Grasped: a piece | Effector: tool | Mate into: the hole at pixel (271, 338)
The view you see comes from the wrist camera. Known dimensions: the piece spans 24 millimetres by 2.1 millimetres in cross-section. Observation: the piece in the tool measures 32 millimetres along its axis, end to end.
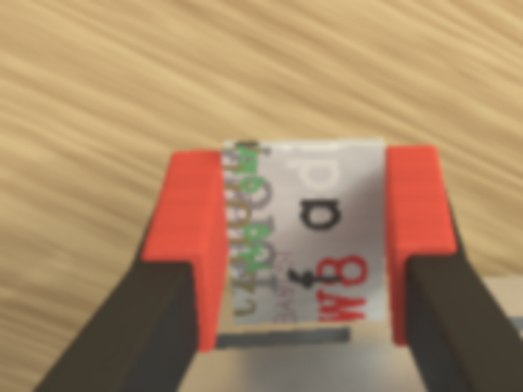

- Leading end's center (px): (309,319)
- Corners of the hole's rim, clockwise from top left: (192,335), (351,326), (351,342), (189,351)
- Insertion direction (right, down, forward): [0.04, 0.92, 0.40]
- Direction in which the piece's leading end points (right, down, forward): [0.01, 0.92, 0.40]
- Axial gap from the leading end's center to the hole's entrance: 0.003 m
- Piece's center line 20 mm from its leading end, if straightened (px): (301,212)
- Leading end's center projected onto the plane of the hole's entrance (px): (310,333)
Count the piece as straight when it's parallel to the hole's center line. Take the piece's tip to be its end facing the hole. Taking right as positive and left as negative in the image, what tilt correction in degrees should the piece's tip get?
2.0°
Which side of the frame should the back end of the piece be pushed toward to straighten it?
Left
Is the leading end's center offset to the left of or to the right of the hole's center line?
Right
